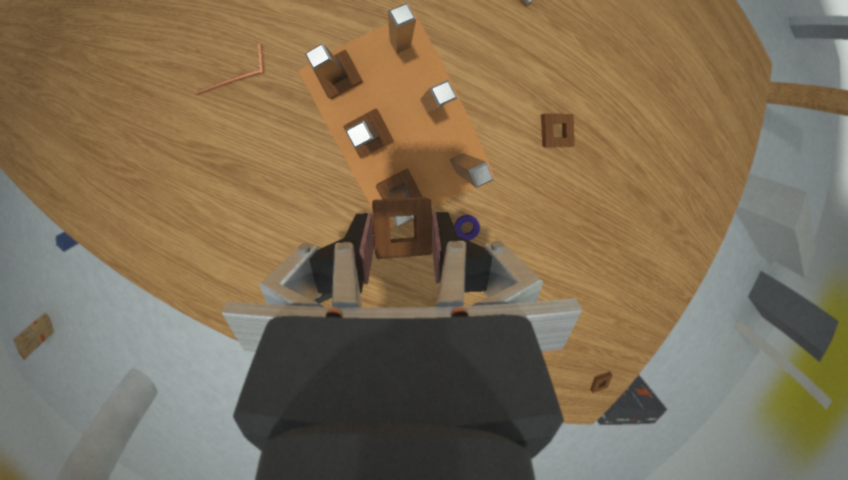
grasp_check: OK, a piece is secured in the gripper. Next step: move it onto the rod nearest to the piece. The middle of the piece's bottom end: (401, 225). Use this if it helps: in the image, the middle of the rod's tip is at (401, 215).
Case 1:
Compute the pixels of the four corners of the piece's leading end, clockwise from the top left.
(371, 199), (427, 196), (428, 250), (375, 254)
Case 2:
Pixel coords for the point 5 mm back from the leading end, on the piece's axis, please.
(402, 228)
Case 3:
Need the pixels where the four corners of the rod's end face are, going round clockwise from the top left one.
(390, 211), (405, 204), (412, 218), (398, 225)
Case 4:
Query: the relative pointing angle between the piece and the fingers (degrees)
21.0
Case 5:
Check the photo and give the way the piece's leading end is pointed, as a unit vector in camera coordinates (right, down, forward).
[-0.20, -0.24, 0.95]
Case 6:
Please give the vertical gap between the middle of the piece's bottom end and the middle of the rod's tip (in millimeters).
21
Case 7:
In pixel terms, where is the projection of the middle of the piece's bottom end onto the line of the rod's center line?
(402, 227)
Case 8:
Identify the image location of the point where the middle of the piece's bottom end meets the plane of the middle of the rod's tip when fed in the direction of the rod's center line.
(400, 213)
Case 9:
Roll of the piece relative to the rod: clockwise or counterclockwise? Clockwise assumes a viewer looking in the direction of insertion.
clockwise
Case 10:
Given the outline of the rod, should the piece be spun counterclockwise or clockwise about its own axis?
counterclockwise
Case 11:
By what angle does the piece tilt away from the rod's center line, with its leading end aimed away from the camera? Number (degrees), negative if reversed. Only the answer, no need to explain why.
+5.0
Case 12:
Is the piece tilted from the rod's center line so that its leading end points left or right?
left
